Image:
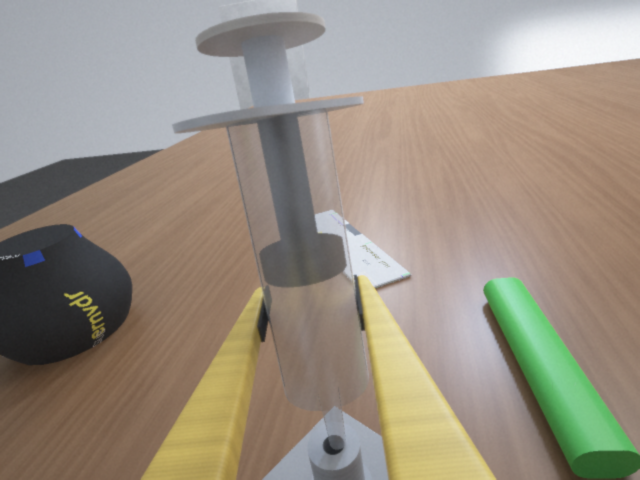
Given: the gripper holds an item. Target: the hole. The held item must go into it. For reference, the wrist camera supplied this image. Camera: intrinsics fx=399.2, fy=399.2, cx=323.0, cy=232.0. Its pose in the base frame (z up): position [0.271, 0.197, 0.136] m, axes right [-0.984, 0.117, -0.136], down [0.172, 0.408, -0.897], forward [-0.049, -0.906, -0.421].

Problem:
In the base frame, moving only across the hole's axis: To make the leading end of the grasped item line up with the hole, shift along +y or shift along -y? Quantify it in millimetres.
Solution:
0 mm

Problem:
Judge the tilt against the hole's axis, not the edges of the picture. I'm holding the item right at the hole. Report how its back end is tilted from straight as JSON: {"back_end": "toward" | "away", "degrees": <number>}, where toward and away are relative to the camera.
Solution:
{"back_end": "away", "degrees": 10}

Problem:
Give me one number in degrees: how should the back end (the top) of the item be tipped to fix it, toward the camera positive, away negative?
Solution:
+10°

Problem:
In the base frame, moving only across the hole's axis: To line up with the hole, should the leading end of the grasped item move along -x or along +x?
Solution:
+x

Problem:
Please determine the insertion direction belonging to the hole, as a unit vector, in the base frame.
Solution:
[0.00, 0.00, -1.00]

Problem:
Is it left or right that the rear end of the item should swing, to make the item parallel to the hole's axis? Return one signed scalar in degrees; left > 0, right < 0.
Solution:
0

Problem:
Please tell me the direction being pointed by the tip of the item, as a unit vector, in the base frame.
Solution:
[-0.01, 0.18, -0.98]
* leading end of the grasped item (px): (338, 442)
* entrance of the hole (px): (333, 444)
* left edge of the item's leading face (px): (330, 444)
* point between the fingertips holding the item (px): (312, 287)
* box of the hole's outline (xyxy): [322, 434, 344, 455]
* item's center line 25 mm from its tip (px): (322, 359)
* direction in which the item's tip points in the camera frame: [0.16, 0.95, 0.25]
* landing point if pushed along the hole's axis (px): (338, 444)
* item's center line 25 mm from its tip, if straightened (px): (325, 371)
